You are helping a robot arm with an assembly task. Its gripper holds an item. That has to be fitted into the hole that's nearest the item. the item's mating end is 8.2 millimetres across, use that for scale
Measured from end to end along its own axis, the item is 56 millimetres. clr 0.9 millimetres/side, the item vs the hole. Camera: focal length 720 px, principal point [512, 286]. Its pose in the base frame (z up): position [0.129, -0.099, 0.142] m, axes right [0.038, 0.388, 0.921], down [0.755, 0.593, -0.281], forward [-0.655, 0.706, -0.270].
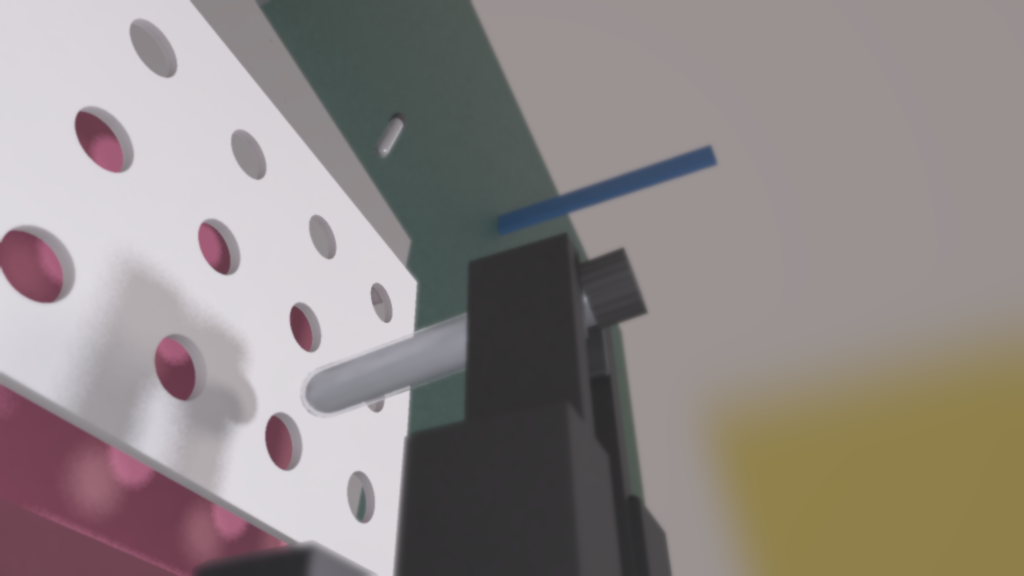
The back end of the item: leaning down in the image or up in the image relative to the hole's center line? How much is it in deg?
up, 3.9°

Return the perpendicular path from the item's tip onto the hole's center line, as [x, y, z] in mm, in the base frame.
[1.4, 7.5, 0.0]

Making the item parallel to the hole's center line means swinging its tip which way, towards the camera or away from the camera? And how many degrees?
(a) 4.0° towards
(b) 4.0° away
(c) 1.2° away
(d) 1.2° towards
b

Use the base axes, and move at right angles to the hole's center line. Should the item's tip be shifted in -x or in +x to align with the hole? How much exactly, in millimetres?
+x, 1 mm

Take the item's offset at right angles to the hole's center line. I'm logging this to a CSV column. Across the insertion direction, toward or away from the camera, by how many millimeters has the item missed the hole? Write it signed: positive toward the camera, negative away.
5

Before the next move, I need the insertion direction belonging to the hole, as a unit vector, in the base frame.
[0.00, 0.00, -1.00]

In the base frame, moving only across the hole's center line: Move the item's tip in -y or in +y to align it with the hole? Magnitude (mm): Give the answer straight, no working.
+y, 8 mm

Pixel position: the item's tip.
[304, 399]

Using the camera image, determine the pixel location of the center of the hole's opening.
[284, 441]

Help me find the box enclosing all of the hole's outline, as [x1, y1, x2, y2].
[265, 412, 302, 470]

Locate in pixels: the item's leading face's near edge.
[298, 401]

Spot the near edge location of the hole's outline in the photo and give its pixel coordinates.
[266, 446]

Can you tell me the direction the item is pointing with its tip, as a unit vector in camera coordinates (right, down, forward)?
[-0.92, 0.34, 0.20]

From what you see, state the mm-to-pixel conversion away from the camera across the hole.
3.6

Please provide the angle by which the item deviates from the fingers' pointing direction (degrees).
97.4°

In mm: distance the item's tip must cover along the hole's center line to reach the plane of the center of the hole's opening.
9 mm

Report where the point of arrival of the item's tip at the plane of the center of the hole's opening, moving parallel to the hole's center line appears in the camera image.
[257, 413]

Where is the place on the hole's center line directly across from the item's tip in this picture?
[330, 428]

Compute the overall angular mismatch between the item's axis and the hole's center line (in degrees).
5.5°
